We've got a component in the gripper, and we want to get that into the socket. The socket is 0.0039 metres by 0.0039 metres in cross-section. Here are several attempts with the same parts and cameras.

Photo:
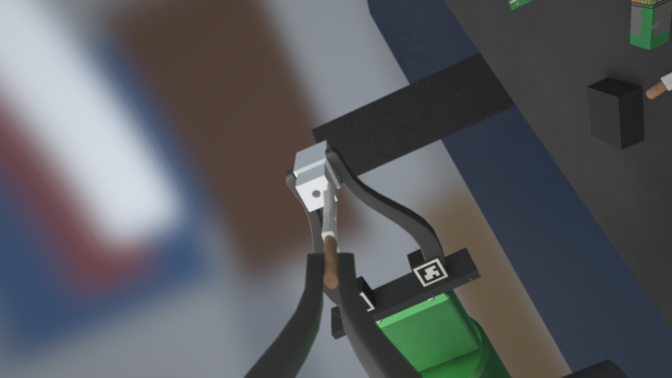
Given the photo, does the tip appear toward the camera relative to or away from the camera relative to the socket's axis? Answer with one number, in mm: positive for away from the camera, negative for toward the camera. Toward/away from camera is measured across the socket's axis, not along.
-5.3

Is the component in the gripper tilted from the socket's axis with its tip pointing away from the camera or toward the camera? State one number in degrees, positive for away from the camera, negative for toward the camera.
-1

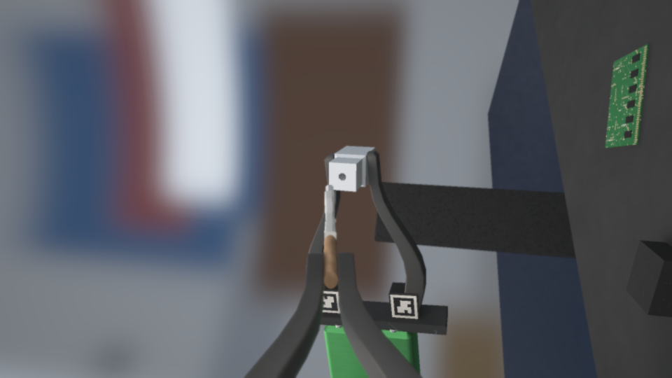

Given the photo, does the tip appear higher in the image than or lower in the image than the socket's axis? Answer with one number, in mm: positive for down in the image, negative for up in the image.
-2.2

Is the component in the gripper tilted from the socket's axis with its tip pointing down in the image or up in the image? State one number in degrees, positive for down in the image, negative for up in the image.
-11

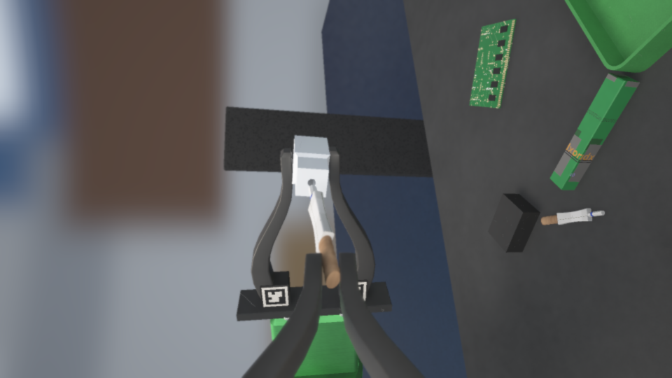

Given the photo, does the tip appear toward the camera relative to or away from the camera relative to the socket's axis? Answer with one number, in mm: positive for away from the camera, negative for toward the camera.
-2.4

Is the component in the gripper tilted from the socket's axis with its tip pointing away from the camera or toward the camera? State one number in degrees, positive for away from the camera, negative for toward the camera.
0
